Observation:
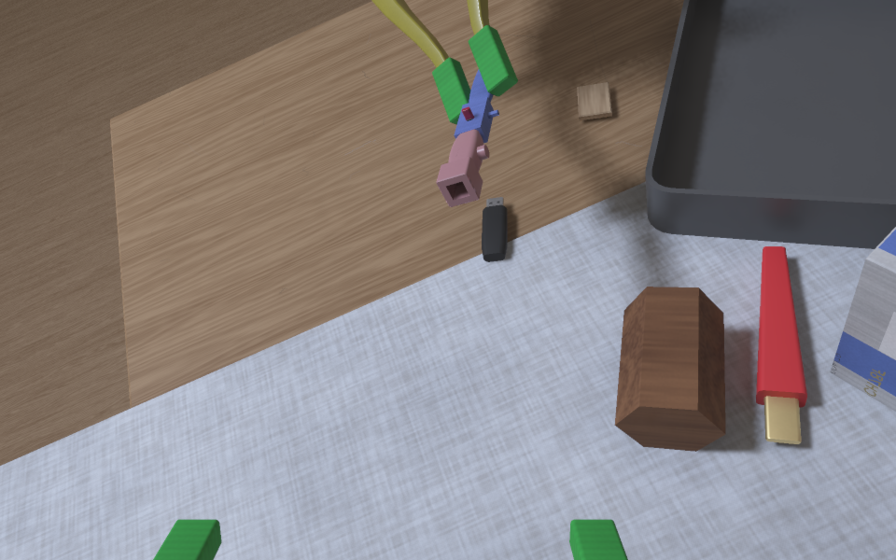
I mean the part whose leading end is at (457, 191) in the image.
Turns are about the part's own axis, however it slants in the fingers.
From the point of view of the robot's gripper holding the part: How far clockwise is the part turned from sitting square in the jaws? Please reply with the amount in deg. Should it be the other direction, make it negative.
-19

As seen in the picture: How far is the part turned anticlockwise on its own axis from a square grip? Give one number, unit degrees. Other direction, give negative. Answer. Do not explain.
-19

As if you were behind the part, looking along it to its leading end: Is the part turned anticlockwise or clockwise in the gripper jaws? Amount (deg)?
anticlockwise, 19 degrees
